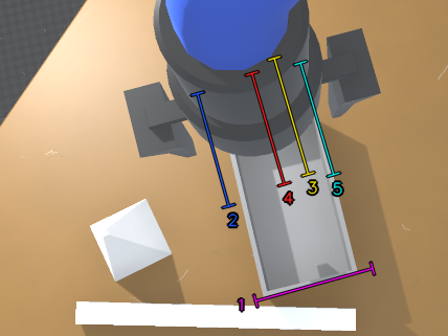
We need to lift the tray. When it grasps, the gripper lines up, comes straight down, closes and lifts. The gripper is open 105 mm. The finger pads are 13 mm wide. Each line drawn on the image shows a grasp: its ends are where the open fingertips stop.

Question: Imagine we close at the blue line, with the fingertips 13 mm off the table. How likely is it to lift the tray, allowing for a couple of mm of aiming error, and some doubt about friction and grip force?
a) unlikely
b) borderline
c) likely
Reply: a
